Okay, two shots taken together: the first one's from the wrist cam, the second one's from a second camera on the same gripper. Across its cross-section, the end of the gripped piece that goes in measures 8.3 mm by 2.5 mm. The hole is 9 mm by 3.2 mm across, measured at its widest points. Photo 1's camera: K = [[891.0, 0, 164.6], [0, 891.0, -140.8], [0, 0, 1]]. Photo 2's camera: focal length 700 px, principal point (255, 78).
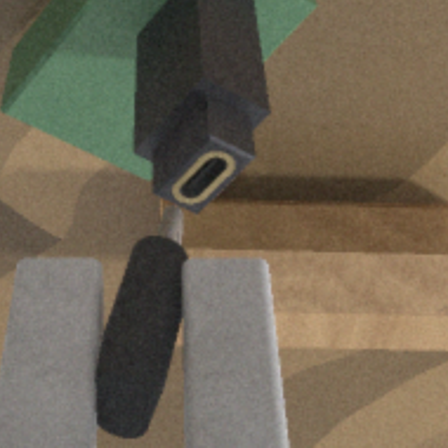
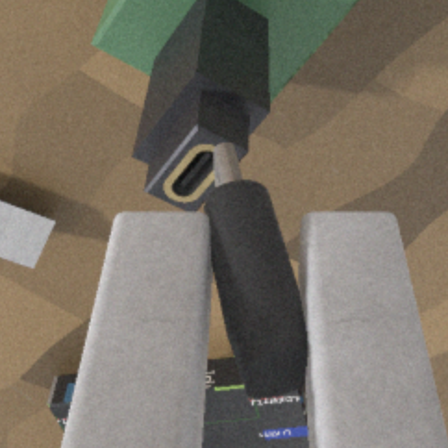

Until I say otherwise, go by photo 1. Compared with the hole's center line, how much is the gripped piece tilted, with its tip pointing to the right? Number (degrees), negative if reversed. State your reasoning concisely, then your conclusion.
Tip at (173, 228)
20 mm back along its center line: (135, 356)
If it were straight, that would be at (175, 377)
The difference has a component of 39.6 px to the left
At about 8.81 px/mm, that's 39.6 / 8.81 = 4.5 mm
Its back end leans asin(4.5 / 20) = 13° that way, so its tip points to the right
Final answer: 13
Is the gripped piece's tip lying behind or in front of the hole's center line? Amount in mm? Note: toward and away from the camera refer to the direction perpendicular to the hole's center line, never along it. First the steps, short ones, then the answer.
Photo 1: tip at (173, 228), hole at (203, 177)
Photo 2: tip at (223, 164), hole at (194, 173)
Let g be the gap along the axis, d the offset away from photo 1's camera, and s the offset to the right in photo 1
s ≈ -4.2 mm
In photo 1 it looks 6.2 mm out along the axis: 0.75 g + 0.66 d + 0.01 s = 6.2
In photo 2 it looks -1.5 mm out along the axis: 0.67 g - 0.73 d + 0.13 s = -1.5
Solving: g = 4.0 mm, d = 4.9 mm
Final answer: Behind, 4.9 mm
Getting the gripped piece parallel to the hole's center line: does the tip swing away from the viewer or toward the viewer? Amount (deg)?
Toward, 9°
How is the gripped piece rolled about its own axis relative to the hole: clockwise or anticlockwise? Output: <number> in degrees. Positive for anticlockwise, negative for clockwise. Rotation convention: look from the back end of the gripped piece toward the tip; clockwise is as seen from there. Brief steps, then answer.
Across its tip, its midline runs from (164, 227) to (182, 230)
Matched to the hole, that would run from (165, 223) to (180, 234)
So it's rolled about 34° anticlockwise
Final answer: 34
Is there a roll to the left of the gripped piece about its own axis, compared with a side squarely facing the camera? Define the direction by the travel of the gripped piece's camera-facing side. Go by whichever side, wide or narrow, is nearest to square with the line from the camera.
Yes
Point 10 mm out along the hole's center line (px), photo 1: (206, 241)
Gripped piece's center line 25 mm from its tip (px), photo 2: (275, 361)
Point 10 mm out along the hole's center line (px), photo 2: (188, 231)
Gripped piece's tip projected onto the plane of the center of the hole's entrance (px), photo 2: (225, 143)
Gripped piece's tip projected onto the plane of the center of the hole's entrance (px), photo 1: (173, 204)
